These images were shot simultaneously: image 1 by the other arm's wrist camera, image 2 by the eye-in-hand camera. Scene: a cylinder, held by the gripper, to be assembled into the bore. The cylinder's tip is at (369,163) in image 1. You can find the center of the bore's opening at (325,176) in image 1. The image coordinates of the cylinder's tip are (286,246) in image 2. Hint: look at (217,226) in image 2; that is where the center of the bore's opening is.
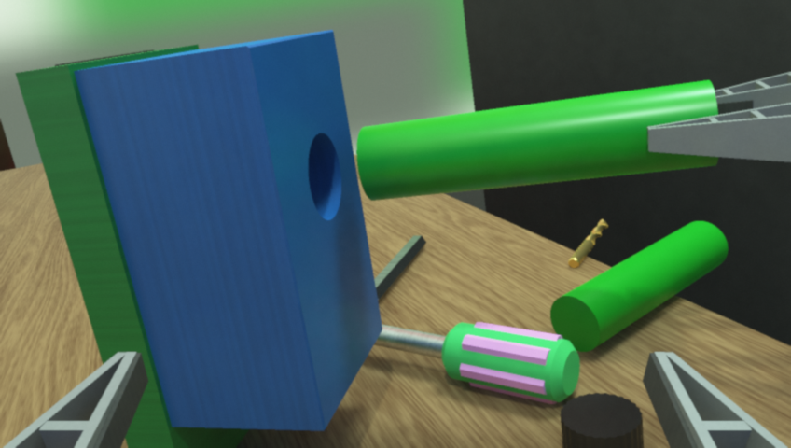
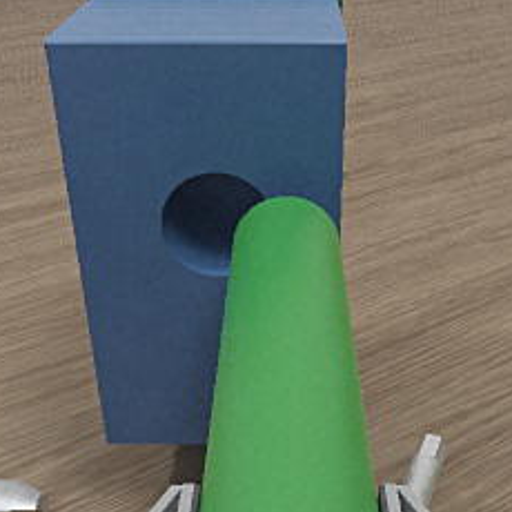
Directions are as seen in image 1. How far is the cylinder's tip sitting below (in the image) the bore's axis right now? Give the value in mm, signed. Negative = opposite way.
-2.7

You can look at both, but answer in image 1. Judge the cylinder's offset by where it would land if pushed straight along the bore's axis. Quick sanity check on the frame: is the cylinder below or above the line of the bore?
Above

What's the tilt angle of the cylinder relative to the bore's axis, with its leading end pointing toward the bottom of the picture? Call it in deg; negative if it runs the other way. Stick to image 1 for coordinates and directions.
+2

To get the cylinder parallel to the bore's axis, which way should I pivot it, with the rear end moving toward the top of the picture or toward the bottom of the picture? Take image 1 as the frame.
down

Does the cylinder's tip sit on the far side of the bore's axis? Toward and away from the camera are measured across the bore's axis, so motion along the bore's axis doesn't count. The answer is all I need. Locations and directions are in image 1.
yes

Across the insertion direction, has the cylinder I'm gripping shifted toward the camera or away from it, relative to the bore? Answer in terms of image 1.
It has shifted away from the camera.
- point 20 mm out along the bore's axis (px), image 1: (391,171)
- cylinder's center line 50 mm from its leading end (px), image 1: (533,144)
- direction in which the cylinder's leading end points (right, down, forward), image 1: [-0.96, 0.09, 0.28]
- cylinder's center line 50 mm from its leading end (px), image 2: (287,375)
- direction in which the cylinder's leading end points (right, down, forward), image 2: [-0.01, -0.51, 0.86]
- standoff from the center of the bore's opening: 8.7 mm
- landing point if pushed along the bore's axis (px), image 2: (286,229)
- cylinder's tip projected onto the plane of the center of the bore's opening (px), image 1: (343,166)

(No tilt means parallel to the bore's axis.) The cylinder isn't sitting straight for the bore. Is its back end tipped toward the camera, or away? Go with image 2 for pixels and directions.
Toward
